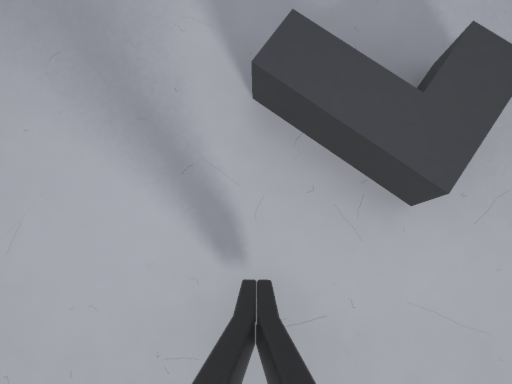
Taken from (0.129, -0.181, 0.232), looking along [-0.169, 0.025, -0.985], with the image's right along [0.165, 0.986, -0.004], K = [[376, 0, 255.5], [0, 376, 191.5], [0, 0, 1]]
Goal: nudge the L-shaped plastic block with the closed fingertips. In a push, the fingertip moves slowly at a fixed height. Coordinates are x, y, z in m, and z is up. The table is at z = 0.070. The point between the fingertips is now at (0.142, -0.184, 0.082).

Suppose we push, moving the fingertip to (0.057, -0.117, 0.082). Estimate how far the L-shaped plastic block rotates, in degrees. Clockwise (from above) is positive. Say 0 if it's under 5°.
37

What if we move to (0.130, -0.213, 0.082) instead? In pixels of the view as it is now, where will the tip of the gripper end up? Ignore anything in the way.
(177, 275)

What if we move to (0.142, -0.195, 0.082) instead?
(228, 299)

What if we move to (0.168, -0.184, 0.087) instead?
(268, 366)

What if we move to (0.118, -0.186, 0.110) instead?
(238, 226)
